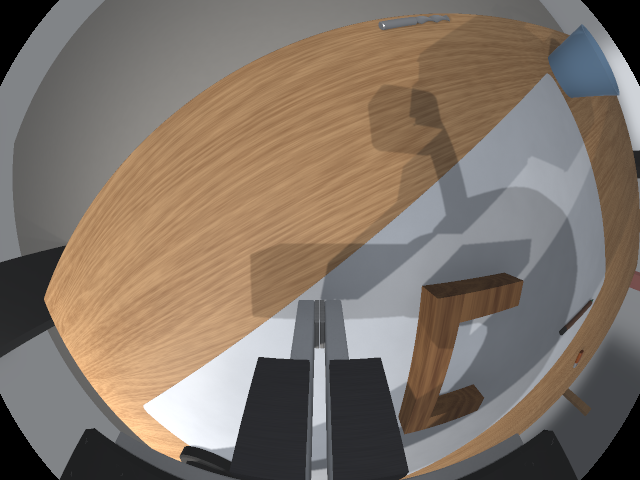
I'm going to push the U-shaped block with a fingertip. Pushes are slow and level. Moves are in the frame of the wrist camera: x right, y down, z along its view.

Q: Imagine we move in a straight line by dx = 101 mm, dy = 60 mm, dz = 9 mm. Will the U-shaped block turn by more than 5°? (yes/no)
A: no
